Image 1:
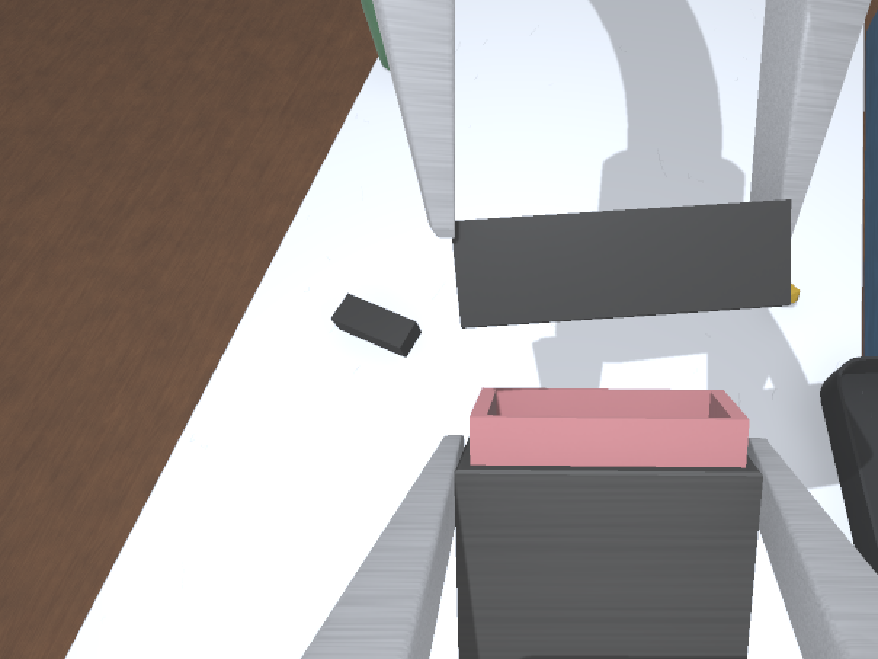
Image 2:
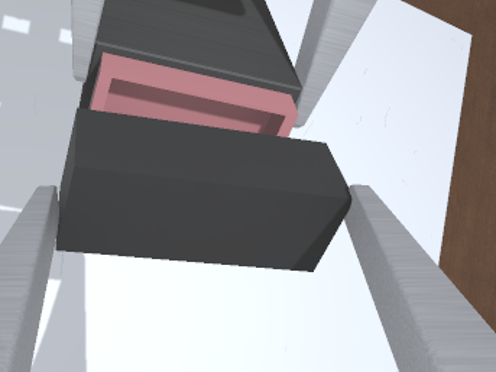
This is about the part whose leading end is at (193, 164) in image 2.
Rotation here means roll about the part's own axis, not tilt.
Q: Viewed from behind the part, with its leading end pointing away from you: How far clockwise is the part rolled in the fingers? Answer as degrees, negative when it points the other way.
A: 14

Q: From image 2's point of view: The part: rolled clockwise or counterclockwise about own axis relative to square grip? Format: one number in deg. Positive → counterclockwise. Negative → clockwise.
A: -14

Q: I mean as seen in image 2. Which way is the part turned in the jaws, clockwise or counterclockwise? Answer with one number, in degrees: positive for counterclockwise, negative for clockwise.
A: -14
